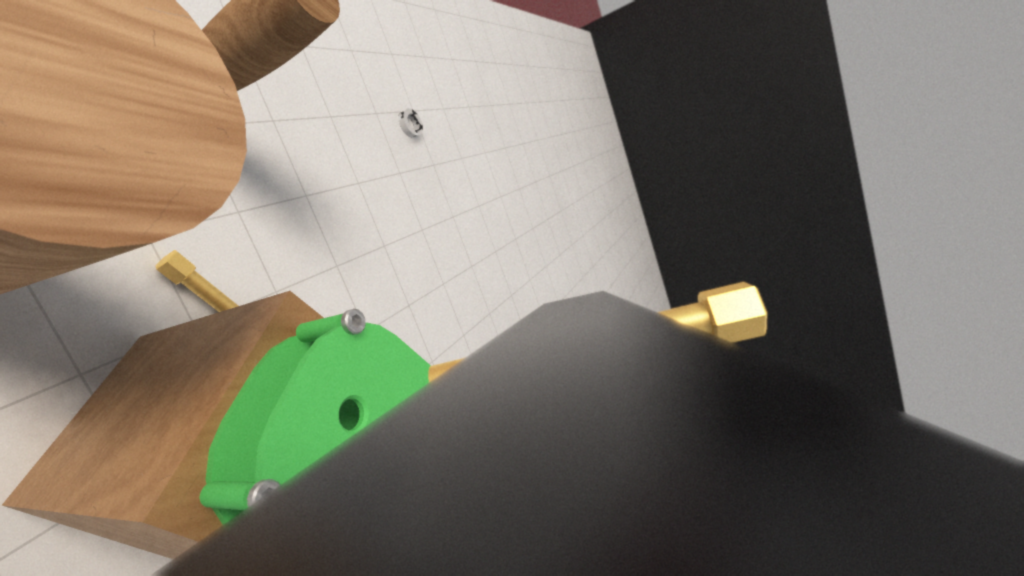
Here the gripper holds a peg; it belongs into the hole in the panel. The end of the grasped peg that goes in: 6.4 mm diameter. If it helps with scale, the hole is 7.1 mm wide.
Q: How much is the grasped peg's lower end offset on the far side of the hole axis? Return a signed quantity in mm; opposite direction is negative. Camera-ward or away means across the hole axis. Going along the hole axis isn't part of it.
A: -3
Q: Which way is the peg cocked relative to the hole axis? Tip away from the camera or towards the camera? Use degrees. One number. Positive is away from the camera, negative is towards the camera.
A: -21
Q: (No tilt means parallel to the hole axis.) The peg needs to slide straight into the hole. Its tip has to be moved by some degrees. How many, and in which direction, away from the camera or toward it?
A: 21 degrees, away from the camera.
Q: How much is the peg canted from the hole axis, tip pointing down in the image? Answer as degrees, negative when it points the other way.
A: +6
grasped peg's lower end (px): (434, 381)
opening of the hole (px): (353, 414)
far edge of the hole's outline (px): (366, 412)
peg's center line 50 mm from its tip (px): (692, 322)
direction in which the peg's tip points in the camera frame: [-0.96, 0.24, 0.15]
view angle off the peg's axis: 70°
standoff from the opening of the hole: 27 mm
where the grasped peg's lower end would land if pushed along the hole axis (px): (343, 392)
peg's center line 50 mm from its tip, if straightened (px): (697, 349)
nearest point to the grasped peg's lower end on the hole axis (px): (445, 406)
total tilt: 22°
